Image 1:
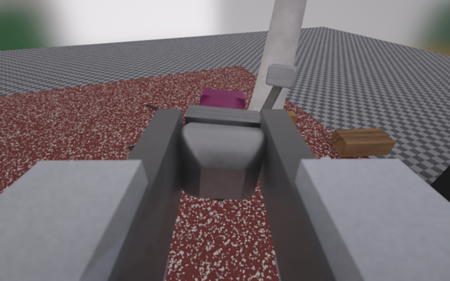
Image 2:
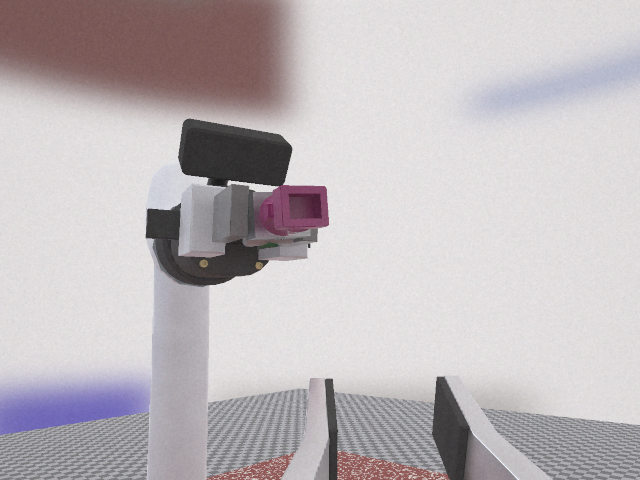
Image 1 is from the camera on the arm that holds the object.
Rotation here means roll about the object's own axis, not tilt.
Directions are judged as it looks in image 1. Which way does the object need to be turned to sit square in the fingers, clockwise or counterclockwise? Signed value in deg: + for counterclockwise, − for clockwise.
6
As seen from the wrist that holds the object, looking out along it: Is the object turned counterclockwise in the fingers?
No
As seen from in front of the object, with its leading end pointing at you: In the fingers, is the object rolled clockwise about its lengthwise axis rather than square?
No
